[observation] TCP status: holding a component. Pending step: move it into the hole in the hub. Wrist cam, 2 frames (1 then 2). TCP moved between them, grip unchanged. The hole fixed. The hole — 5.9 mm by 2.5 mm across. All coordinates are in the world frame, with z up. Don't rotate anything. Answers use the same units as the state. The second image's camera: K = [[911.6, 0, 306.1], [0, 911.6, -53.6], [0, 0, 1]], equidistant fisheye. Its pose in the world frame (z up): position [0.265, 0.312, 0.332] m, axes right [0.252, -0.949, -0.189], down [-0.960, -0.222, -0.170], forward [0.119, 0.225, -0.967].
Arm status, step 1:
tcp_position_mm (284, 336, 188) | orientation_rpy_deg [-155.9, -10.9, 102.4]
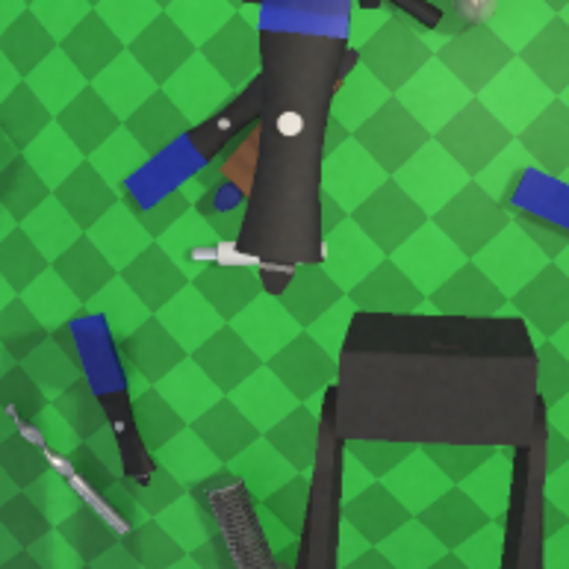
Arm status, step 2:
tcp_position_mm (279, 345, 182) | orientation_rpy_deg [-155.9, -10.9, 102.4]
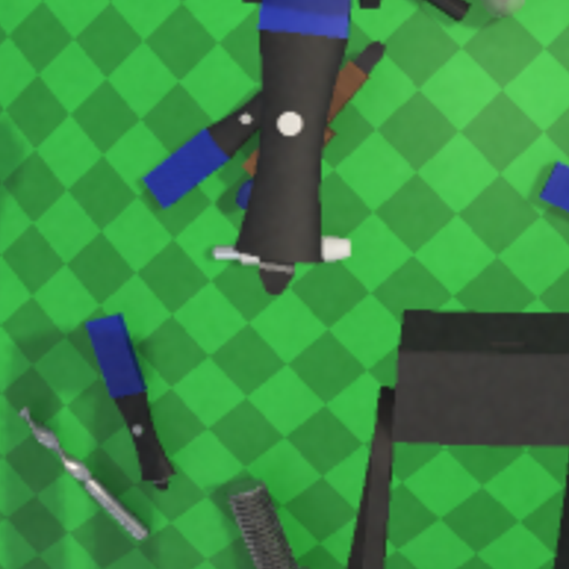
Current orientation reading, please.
[-155.9, -10.9, 102.4]
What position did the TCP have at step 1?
(284, 336, 188)
